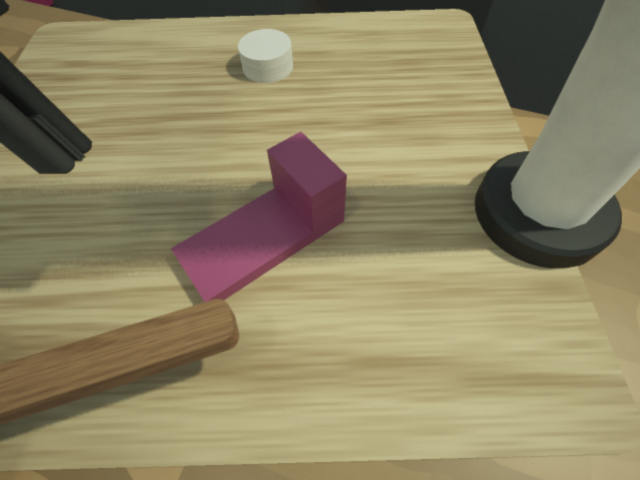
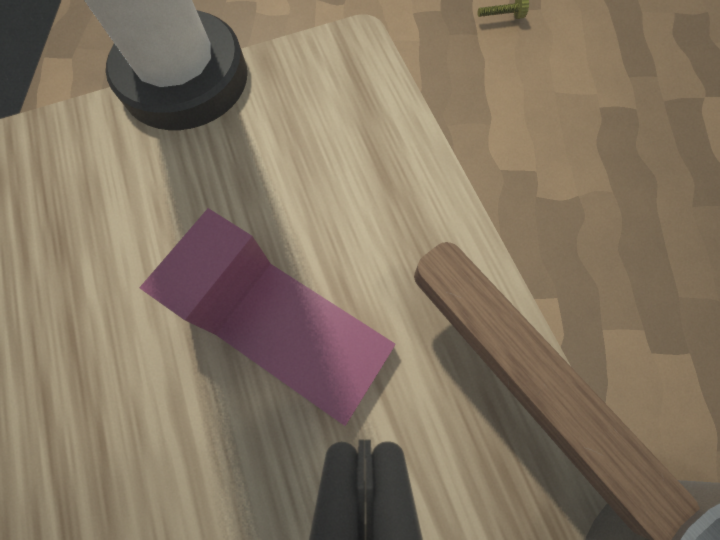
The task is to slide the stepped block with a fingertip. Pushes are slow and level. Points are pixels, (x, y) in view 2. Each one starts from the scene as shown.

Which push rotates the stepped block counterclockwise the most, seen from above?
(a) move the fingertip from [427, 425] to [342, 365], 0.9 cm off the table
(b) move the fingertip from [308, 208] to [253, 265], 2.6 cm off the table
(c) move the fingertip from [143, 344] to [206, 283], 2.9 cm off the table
(b)

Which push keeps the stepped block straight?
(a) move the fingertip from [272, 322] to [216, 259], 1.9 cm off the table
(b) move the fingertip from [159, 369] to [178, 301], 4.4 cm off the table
(a)
